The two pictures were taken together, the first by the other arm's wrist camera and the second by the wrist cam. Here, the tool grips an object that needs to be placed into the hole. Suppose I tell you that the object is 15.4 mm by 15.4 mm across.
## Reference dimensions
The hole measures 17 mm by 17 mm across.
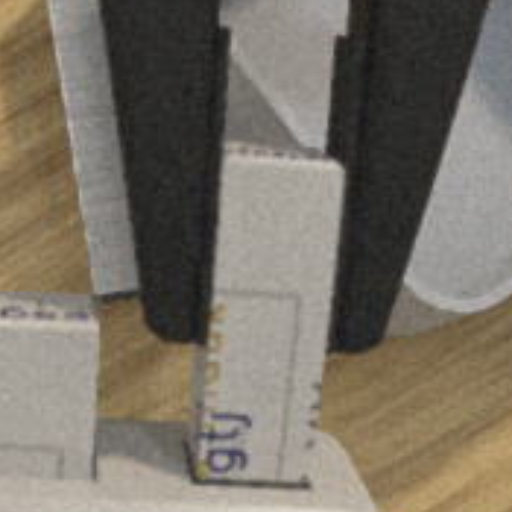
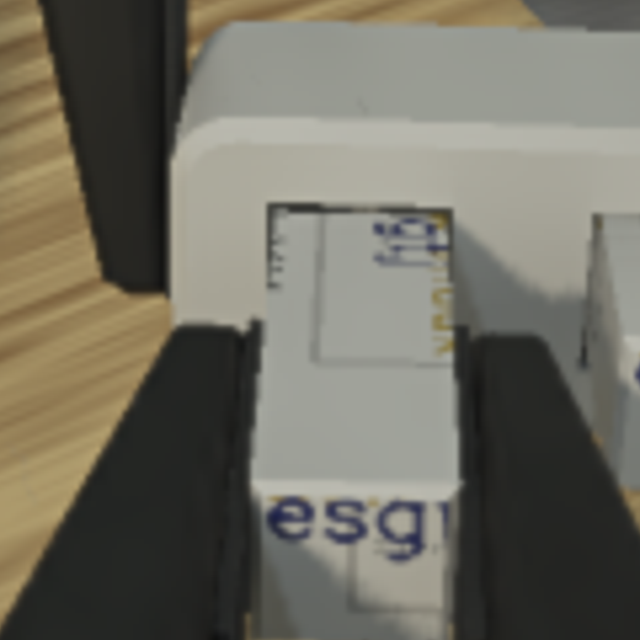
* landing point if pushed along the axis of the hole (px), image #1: (244, 464)
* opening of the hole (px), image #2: (358, 286)
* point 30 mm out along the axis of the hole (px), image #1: (266, 256)

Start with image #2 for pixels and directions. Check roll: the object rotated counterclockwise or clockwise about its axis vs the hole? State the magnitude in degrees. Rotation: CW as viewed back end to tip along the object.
0 deg
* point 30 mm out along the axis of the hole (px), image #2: (352, 470)
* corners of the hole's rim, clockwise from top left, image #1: (180, 437), (292, 443), (313, 490), (191, 485)
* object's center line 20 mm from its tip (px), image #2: (356, 399)
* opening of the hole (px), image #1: (244, 463)
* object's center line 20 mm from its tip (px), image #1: (259, 327)
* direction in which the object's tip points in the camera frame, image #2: [0.00, -0.50, 0.86]
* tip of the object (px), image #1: (244, 462)
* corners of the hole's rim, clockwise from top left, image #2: (266, 202), (454, 207), (445, 367), (266, 361)
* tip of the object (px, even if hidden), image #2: (358, 283)

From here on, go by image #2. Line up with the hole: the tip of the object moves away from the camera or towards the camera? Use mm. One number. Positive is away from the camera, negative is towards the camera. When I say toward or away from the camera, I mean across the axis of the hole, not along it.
0
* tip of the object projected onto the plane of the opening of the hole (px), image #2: (358, 282)

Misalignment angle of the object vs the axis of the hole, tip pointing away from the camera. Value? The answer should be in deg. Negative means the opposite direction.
0
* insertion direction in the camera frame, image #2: [0.01, -0.51, 0.86]
